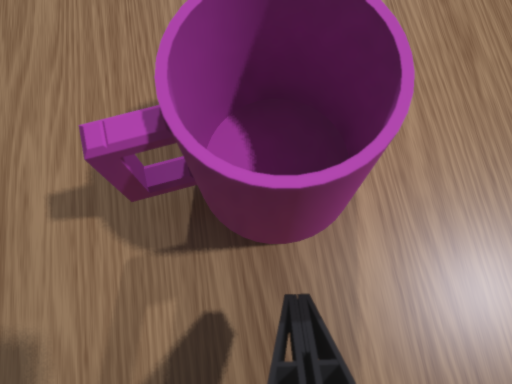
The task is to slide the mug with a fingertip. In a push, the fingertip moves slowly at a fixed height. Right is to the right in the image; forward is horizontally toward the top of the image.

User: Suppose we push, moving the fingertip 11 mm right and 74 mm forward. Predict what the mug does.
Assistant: It slides, and turns counterclockwise by about 40° (seen from above).
